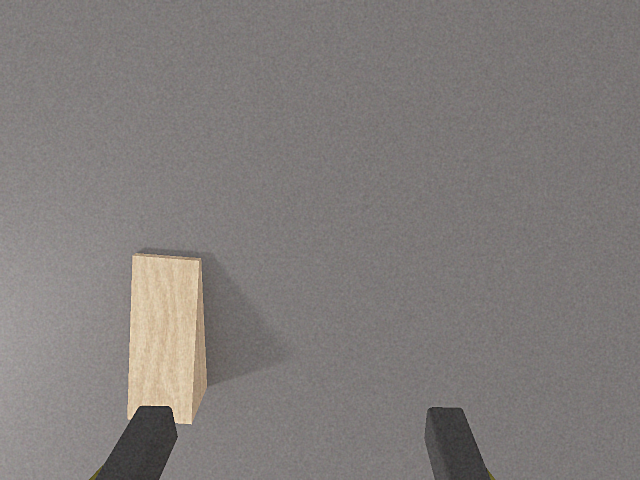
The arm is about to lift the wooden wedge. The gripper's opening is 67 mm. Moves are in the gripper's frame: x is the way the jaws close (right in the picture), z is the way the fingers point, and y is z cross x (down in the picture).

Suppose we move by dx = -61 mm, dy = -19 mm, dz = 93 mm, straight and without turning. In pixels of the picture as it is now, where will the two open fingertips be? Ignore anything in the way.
(116, 236) and (255, 234)

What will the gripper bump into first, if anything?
The table

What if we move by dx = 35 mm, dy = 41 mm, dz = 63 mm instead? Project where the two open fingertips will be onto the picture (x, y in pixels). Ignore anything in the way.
(318, 379) and (466, 379)

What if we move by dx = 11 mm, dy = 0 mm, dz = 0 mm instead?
(217, 422) and (468, 423)
